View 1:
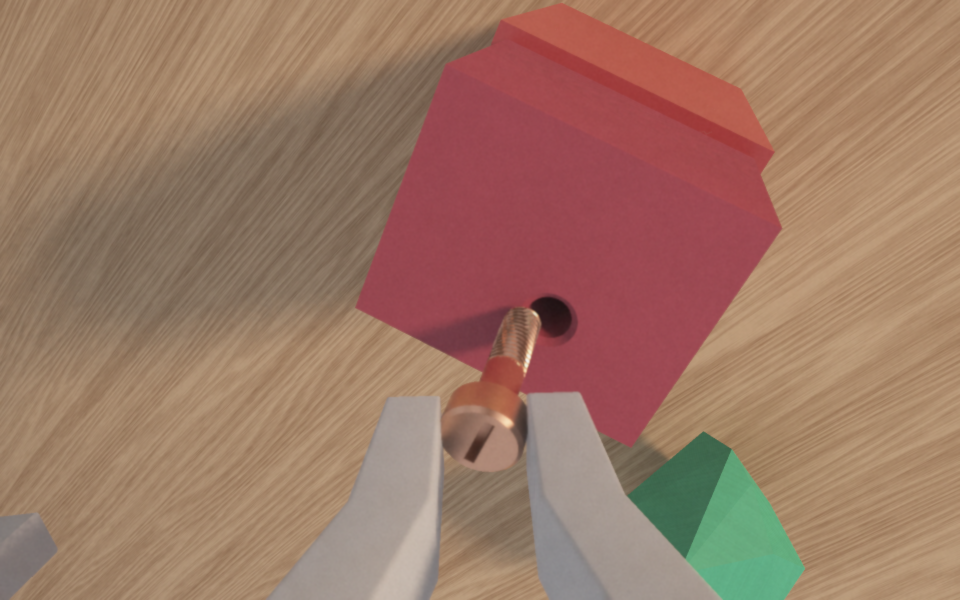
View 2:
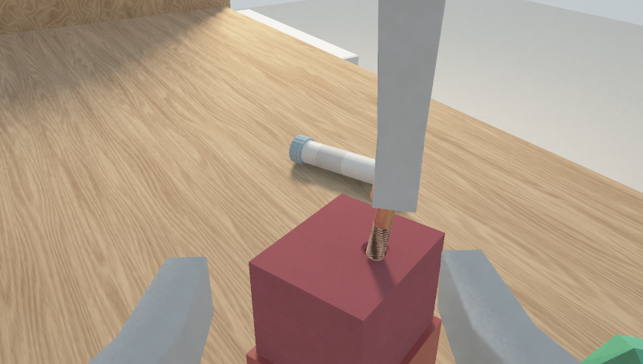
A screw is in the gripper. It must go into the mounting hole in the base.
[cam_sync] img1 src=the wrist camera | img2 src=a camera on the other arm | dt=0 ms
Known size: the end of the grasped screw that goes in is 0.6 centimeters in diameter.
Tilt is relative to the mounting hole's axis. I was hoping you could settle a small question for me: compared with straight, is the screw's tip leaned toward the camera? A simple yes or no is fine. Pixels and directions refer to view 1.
Yes

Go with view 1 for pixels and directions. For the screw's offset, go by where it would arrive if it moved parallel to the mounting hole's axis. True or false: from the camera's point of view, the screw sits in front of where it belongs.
False

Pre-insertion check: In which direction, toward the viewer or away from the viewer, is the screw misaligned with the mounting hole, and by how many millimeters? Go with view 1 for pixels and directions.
Away from the viewer, 2 mm

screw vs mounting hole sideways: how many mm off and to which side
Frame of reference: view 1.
4 mm, left

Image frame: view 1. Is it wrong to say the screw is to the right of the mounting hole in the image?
Yes

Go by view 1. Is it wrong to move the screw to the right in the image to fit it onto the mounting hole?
No
